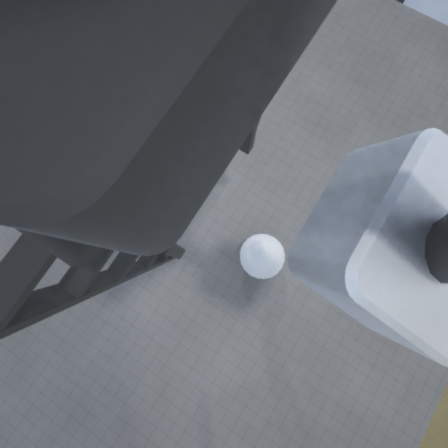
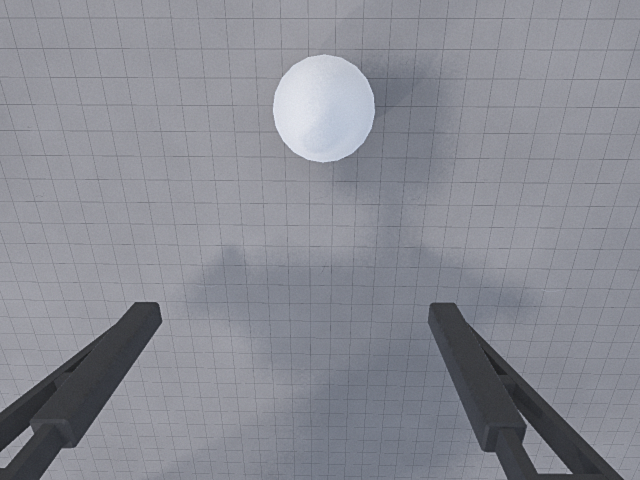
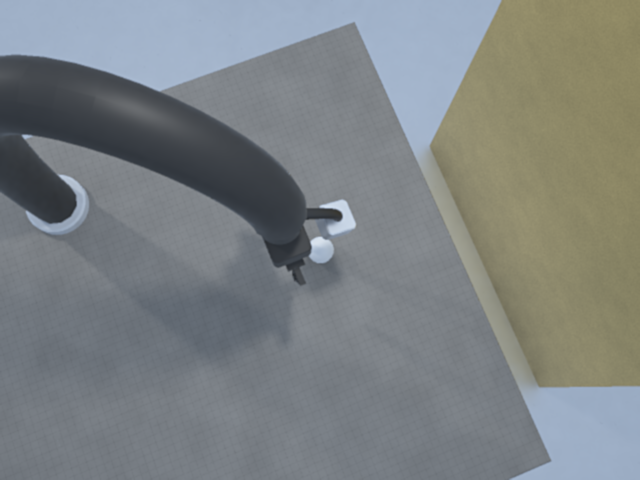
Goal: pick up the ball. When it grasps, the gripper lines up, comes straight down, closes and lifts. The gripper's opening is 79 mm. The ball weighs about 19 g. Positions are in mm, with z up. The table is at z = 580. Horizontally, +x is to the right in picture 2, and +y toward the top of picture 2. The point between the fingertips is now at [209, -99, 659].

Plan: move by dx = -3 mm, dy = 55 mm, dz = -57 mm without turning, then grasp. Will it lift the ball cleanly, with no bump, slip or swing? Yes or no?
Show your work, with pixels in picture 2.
Open fingertips: [191, 105] and [398, 104]
Their height above the table: 22 mm
Way in: clear.
The fingers overlap it by 17 mm from their tips.
Width at the pads: 38 mm
Once gripped, the pads press on it about 10° from head-on.
Weight: about 19 g
Center of mass: [323, 111], 2 mm horizontally from the middle of where it's gripped
The pads can hold that.
Answer: Yes

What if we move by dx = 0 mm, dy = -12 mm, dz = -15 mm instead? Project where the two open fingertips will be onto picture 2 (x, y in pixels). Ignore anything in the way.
[184, 318] and [413, 319]

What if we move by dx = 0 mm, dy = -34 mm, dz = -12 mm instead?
[189, 374] and [409, 375]

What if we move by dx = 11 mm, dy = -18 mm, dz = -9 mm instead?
[214, 342] and [450, 343]
